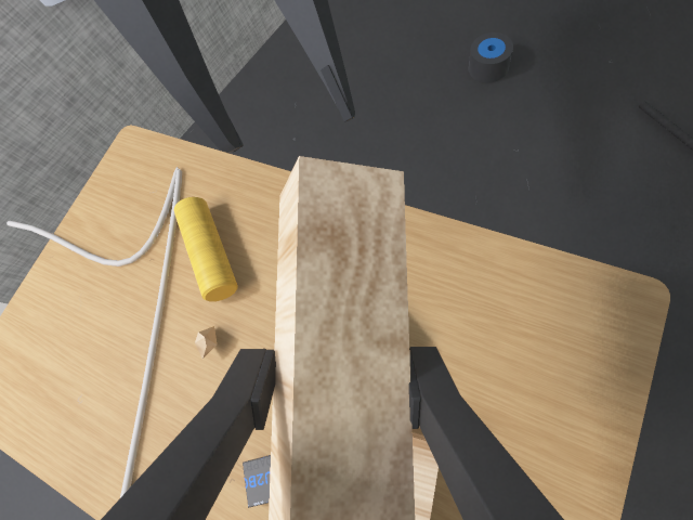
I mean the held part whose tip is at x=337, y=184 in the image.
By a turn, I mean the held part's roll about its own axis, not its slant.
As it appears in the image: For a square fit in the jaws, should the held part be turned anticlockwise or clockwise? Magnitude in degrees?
20° anticlockwise

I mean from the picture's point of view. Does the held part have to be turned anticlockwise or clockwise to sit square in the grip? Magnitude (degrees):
20° anticlockwise

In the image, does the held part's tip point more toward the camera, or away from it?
Away

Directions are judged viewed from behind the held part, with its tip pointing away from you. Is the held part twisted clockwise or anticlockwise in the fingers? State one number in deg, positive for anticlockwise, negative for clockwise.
-20

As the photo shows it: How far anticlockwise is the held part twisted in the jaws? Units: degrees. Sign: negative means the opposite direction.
-20
